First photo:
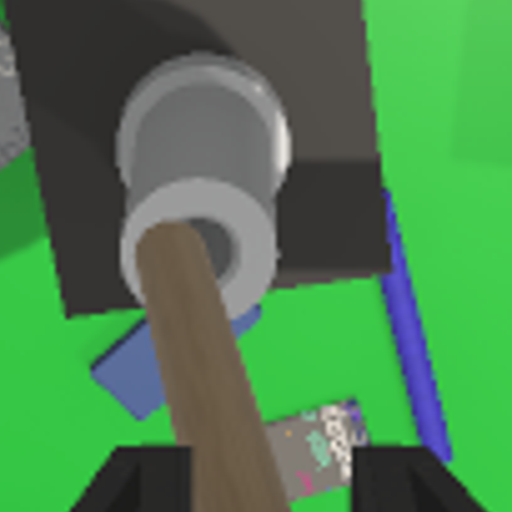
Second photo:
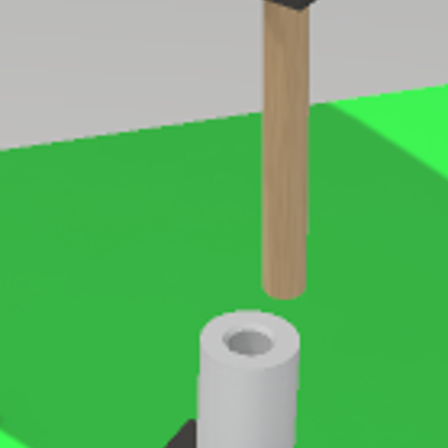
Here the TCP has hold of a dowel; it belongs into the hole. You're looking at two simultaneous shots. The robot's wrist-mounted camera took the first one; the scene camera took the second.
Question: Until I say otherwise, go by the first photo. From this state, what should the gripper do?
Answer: Swing the dowel's tail end 7 degrees left and 3 degrees away from the camera, pivoting on its tip. Shift the dowel 3 mm right and 4 mm away from the camera. Then push it straight in.

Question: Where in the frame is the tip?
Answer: (170, 255)

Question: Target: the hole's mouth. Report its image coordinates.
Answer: (198, 254)

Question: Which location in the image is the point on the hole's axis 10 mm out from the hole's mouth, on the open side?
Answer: (197, 292)

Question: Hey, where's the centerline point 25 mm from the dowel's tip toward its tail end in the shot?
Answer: (197, 355)

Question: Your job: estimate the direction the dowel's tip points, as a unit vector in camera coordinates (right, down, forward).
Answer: [-0.10, -0.42, 0.90]

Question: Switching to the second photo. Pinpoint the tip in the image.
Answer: (284, 284)

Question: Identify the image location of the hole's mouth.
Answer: (250, 339)

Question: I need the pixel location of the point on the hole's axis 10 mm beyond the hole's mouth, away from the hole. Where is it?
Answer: (252, 288)

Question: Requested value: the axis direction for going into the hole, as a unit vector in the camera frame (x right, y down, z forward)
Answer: [0.05, 0.79, 0.61]

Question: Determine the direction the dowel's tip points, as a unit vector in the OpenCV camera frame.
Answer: [0.10, 0.71, 0.69]

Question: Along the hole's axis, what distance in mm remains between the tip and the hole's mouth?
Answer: 11 mm

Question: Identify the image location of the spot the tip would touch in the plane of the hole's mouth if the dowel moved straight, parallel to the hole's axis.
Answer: (281, 341)

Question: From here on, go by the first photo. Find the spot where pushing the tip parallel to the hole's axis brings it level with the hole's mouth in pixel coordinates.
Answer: (173, 213)
